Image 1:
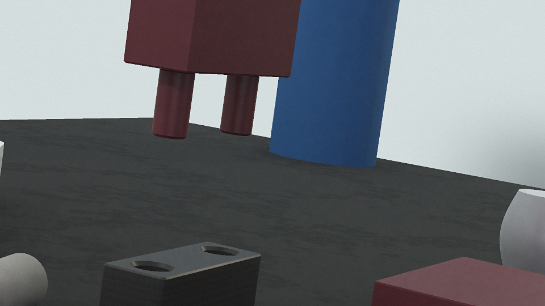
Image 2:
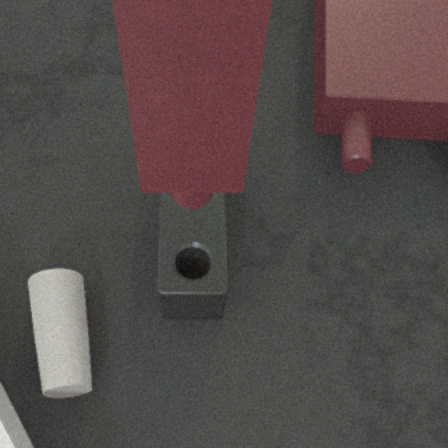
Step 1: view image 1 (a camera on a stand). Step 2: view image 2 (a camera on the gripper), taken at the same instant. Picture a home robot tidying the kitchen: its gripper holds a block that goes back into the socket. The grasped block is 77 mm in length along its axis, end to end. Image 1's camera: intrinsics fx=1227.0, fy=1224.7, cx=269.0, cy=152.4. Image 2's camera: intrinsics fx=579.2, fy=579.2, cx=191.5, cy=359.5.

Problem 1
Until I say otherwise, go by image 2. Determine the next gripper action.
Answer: It's lined up and straight, so push it straight in.
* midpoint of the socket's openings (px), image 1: (187, 258)
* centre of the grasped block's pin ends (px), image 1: (203, 135)
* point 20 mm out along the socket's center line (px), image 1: (199, 173)
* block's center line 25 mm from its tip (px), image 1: (218, 27)
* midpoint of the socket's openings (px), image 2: (192, 201)
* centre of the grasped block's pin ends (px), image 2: (191, 120)
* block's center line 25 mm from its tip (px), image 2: (191, 8)
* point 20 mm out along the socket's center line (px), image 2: (192, 149)
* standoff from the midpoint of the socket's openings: 29.0 mm
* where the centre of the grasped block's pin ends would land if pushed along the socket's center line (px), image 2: (192, 201)
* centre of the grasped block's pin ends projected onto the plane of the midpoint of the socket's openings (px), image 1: (187, 257)
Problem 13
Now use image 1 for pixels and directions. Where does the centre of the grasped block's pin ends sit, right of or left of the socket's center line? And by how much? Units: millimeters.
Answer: left, 0.1 mm
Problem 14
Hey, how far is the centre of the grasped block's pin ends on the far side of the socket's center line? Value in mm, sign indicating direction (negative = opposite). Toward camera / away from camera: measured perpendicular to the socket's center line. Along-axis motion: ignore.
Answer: 0.2
